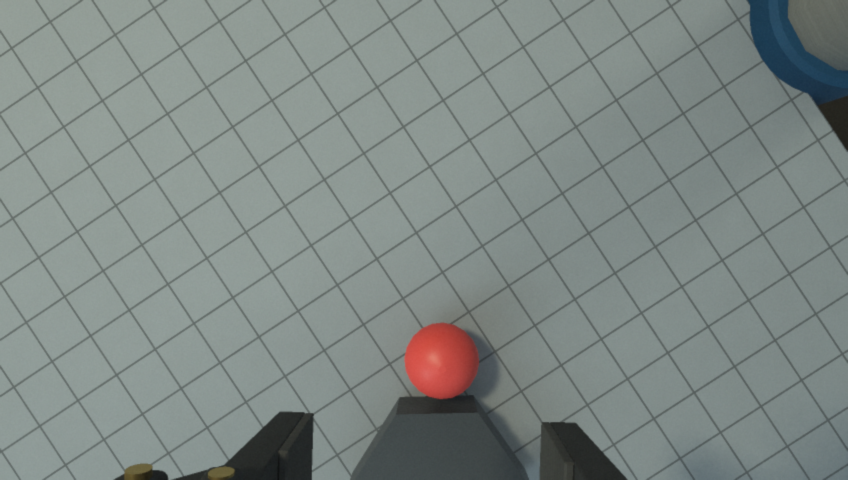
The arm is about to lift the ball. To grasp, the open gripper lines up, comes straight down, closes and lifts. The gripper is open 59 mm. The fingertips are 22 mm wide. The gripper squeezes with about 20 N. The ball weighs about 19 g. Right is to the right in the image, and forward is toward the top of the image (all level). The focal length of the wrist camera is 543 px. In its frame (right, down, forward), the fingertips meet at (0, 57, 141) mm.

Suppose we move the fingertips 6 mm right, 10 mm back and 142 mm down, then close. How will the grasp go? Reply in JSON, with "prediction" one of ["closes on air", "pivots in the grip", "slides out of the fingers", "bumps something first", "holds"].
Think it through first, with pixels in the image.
Open fingertips: (385, 362) and (498, 366)
Their height above the table: 23 mm
Way in: clear.
The fingers overlap it by 16 mm from their tips.
Width at the pads: 37 mm
Once gripped, the pads press on it about 10° from head-on.
Weight: about 19 g
Center of mass: (441, 360), 2 mm horizontally from the middle of where it's gripped
The pads can hold that.
Answer: {"prediction": "holds"}
